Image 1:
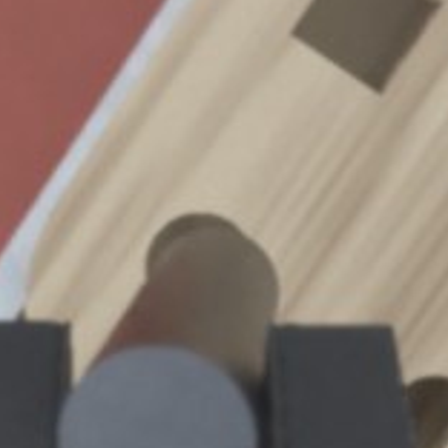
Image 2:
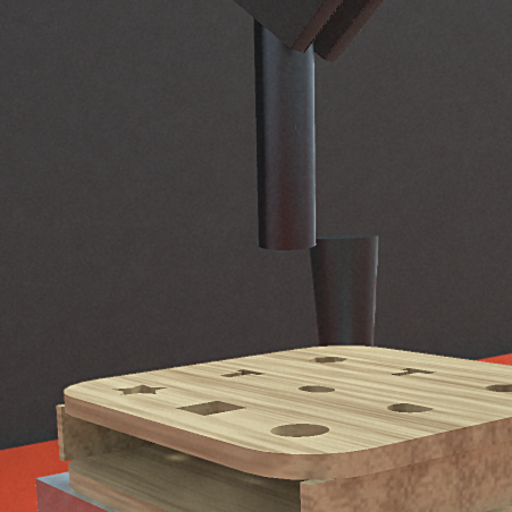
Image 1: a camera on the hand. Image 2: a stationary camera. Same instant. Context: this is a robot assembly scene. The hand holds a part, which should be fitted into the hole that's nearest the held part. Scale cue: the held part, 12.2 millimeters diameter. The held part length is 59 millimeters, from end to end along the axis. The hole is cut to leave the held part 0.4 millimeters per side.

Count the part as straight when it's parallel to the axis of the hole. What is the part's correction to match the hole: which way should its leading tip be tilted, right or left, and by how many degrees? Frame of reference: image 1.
Left, 6 degrees

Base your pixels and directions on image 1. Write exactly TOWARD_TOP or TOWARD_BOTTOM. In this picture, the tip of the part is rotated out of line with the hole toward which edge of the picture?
TOWARD_TOP

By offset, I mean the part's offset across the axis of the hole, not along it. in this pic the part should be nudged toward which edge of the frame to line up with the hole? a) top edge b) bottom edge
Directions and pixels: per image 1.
b

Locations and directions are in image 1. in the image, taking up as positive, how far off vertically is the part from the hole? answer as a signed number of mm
+1 mm
